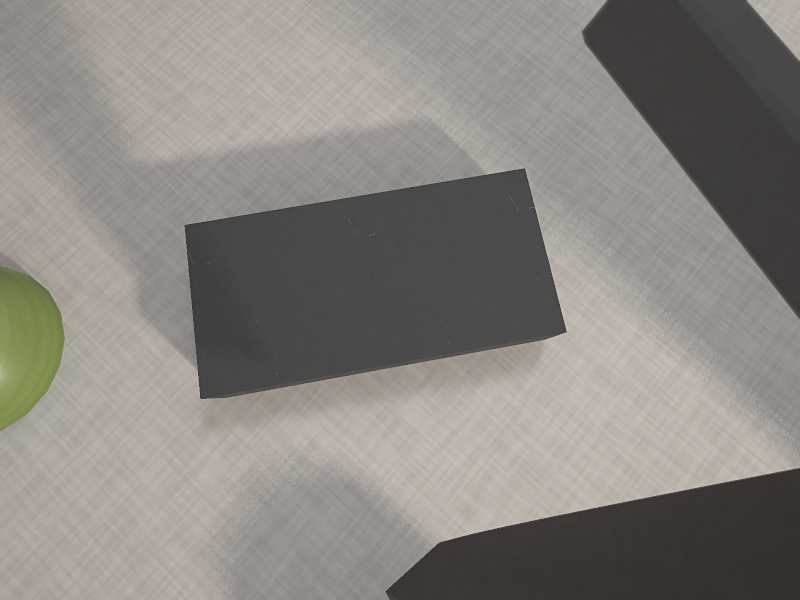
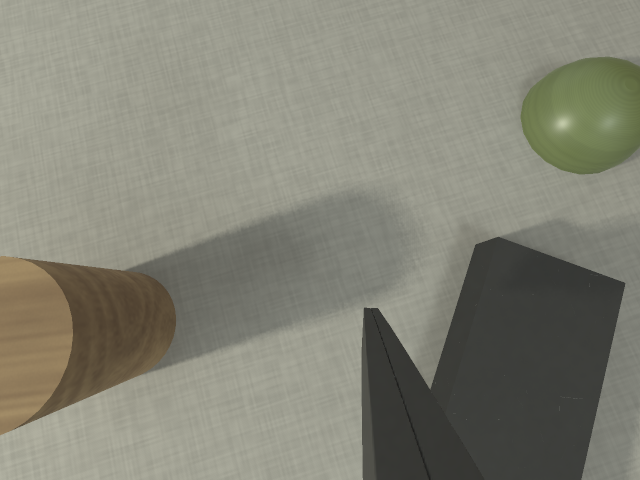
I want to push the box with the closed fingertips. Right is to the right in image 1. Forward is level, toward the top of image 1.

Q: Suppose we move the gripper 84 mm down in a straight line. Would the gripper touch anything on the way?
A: Yes.
